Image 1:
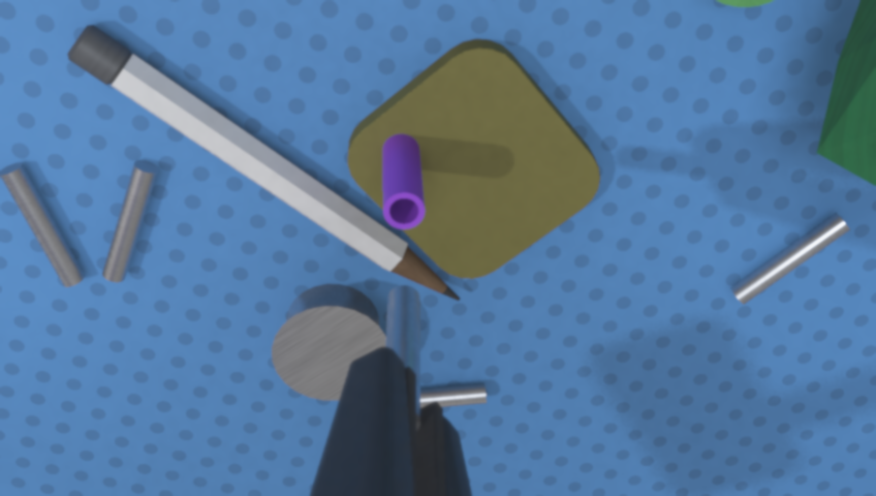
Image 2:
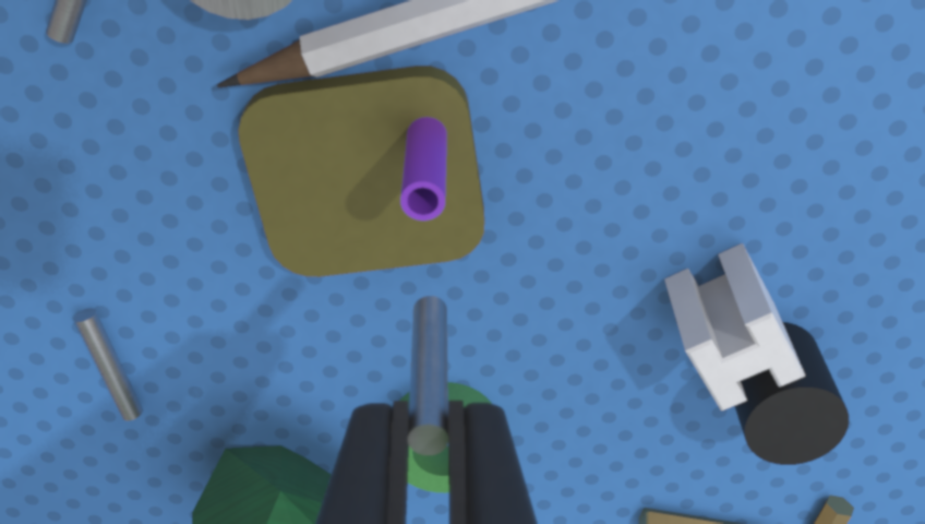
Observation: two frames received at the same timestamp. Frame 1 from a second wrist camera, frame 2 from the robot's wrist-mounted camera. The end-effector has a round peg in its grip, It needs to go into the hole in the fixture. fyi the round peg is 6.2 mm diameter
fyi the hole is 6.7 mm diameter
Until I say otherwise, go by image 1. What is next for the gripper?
Tilt the round peg's tail end 2 degrees to the right, pivoting on its tip. Move the round peg 1 mm to the right and 2 mm further from the camera. Then push it straight in.
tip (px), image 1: [404, 298]
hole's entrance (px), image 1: [404, 211]
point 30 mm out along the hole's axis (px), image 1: [407, 283]
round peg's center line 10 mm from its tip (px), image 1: [403, 329]
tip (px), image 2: [430, 310]
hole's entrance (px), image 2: [422, 201]
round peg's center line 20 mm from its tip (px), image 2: [429, 377]
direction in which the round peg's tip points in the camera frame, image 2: [-0.02, -0.52, 0.85]
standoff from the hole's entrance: 39 mm
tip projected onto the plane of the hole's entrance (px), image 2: [434, 203]
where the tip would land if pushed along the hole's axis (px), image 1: [399, 201]
